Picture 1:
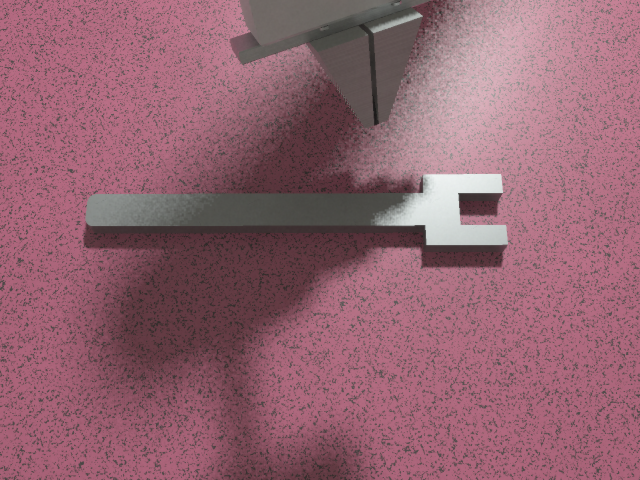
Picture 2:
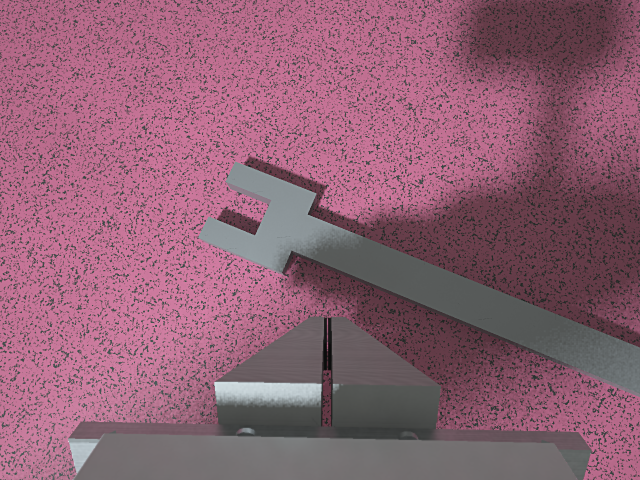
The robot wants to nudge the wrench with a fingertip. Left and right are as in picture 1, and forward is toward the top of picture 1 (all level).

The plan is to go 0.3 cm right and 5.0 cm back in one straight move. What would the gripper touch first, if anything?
Nothing
